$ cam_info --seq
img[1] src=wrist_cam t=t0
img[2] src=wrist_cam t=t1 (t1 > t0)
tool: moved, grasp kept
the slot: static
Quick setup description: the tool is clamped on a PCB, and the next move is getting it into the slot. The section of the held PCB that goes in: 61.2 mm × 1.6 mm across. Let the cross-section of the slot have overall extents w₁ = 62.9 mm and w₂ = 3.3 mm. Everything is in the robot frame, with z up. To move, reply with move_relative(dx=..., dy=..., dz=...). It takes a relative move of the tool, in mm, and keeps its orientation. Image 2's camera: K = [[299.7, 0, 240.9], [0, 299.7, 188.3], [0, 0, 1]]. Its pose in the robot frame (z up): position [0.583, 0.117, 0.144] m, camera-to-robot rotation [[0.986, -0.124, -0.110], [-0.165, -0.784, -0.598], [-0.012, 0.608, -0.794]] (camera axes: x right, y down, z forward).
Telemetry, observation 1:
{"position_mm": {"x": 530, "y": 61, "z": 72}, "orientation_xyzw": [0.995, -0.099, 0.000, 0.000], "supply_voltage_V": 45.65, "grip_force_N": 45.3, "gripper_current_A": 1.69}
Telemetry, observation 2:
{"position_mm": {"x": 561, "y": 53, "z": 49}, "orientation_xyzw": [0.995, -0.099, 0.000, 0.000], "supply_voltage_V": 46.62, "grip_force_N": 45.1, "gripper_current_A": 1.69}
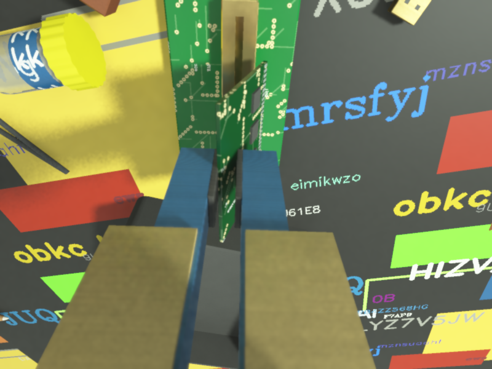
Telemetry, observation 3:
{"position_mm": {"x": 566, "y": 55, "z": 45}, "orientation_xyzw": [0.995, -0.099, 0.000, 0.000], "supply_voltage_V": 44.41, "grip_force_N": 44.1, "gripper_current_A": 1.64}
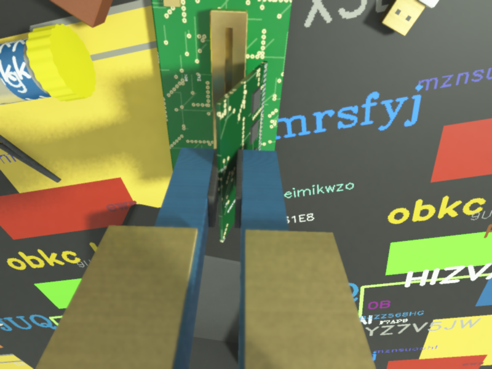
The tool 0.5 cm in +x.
move_relative(dx=5, dy=0, dz=0)
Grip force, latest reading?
44.1 N
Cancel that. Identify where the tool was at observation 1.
{"x": 530, "y": 61, "z": 72}
